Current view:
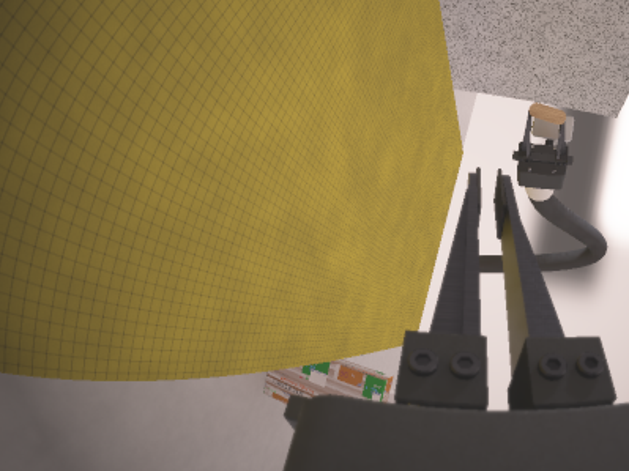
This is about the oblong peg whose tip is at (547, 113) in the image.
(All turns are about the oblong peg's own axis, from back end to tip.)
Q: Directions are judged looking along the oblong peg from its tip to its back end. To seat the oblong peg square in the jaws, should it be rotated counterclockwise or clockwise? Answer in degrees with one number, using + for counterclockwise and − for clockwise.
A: 13
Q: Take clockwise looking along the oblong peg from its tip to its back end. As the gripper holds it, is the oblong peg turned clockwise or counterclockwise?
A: clockwise
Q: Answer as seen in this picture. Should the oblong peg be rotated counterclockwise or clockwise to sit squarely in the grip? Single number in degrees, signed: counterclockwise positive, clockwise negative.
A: 13
